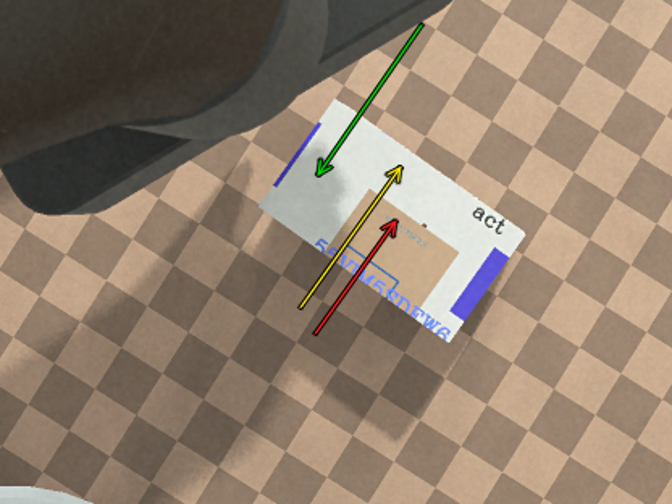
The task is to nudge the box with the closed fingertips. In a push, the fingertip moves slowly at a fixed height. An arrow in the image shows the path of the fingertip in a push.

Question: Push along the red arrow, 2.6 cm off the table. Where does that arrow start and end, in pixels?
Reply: From (315, 333) to (395, 221)

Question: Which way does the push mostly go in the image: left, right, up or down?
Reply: up

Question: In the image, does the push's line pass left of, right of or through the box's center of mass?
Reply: Through it

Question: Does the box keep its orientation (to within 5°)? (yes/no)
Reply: yes
